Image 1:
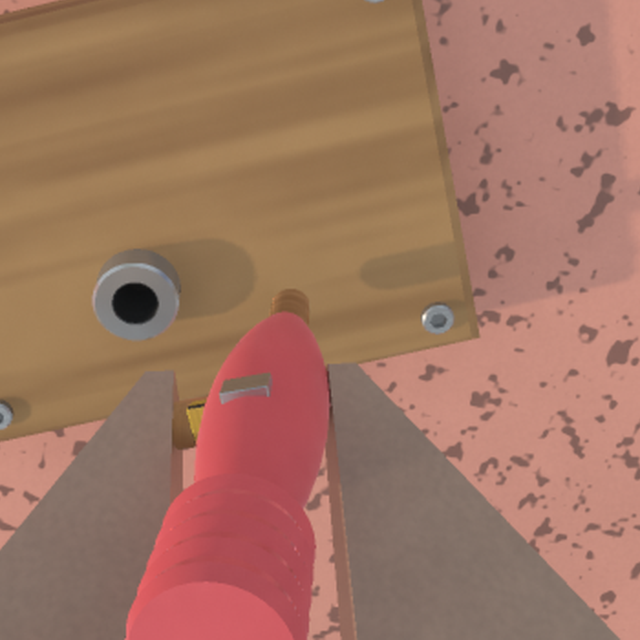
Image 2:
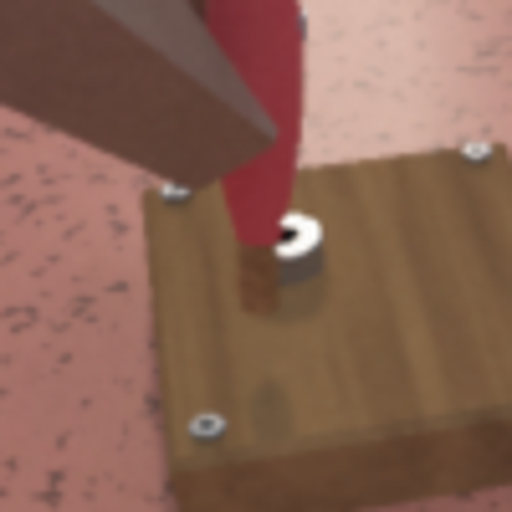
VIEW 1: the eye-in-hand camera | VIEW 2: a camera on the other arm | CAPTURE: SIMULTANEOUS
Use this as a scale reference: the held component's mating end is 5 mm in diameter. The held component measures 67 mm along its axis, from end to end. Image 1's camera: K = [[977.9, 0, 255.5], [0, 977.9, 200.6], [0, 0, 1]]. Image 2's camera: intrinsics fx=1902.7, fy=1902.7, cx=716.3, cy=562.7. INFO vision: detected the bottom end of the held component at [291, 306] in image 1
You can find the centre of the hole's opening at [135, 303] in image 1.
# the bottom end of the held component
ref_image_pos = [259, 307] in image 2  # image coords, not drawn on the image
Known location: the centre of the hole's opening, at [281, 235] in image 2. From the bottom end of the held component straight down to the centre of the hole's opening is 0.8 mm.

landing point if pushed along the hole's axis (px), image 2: [260, 312]
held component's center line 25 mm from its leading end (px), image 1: [273, 386]
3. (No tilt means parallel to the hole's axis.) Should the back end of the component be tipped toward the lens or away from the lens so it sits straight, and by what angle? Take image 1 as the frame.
Away from the lens, 7°
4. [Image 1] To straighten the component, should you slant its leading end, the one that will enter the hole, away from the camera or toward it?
toward
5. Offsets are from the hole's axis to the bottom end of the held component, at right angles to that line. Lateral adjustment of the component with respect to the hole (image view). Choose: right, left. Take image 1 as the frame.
Left
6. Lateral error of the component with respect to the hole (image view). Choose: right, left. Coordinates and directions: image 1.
Right
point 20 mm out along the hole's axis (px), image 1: [118, 384]
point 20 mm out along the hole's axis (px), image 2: [259, 105]
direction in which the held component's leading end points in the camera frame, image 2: [-0.11, 0.84, 0.53]
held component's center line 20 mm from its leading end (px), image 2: [257, 164]
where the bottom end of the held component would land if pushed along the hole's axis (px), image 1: [291, 303]
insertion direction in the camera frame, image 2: [0.00, 0.76, 0.65]
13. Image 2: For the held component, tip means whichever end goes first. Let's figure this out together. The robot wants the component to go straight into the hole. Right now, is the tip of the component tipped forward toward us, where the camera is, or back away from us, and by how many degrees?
Forward toward us, 6 degrees.
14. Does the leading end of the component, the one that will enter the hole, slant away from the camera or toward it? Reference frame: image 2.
toward
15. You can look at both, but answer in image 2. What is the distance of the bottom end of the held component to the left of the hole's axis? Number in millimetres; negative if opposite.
4.6
